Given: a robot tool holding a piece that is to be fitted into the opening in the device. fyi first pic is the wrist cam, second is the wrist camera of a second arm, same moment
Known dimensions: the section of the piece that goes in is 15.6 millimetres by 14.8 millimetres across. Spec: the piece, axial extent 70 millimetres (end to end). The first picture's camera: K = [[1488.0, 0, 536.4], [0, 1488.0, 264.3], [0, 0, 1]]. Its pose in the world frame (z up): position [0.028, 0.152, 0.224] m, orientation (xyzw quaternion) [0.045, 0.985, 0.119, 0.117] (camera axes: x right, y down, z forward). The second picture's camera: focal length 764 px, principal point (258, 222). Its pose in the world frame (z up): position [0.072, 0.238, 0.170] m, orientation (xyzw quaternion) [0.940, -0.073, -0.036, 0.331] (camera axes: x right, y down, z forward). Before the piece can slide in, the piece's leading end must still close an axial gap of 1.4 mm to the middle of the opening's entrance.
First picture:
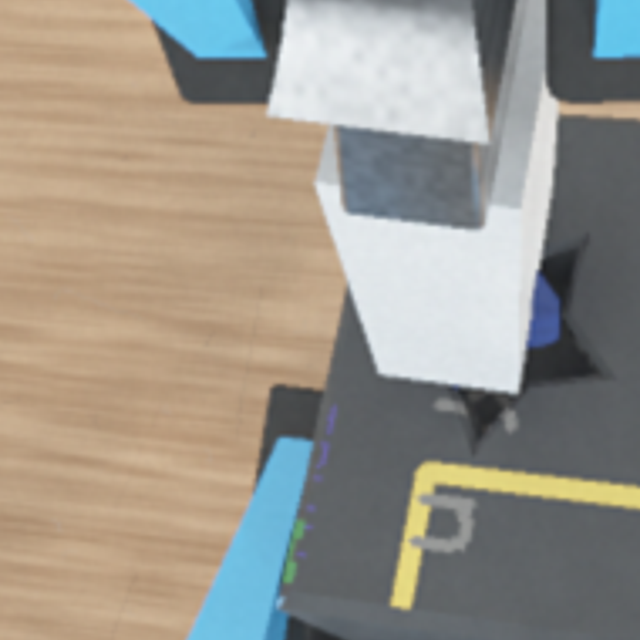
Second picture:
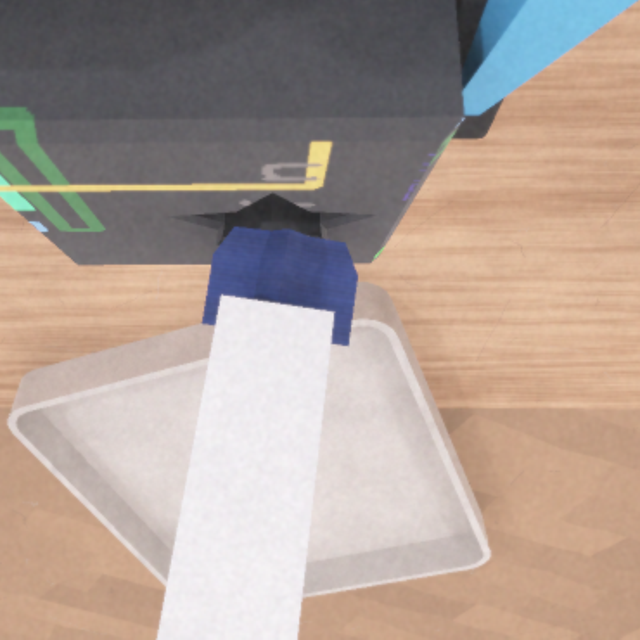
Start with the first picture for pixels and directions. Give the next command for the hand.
Tilt the piece's rear end 10.0 degrees left and 5.5 degrees down in the image, pivoting on its leading end. Shift the piece 1.9 mm right. Then push it straight in.
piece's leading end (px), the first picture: (472, 317)
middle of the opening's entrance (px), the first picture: (496, 325)
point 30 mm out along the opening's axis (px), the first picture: (409, 182)
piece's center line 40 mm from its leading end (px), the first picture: (448, 44)
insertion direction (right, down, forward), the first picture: [0.17, 0.36, 0.92]
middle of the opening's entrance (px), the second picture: (272, 224)
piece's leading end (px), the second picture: (289, 237)
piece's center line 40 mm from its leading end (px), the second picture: (233, 619)
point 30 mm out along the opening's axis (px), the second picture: (274, 514)
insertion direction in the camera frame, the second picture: [0.00, -0.96, 0.27]
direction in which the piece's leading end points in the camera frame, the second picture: [0.15, -0.98, 0.14]
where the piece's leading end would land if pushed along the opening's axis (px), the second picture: (289, 225)
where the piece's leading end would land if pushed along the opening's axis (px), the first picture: (475, 322)
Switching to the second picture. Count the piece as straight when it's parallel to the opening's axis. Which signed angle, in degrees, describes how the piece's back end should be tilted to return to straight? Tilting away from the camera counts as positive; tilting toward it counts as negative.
-7.0°
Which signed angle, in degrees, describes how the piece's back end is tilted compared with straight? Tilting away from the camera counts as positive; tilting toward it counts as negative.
+7.0°
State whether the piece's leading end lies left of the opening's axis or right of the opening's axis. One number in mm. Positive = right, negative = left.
1.9
